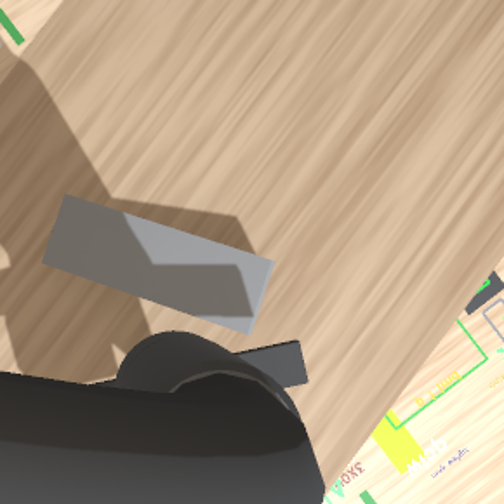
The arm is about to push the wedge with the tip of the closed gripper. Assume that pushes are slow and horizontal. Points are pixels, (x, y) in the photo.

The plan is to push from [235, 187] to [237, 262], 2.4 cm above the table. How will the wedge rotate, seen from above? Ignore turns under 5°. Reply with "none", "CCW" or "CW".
CW
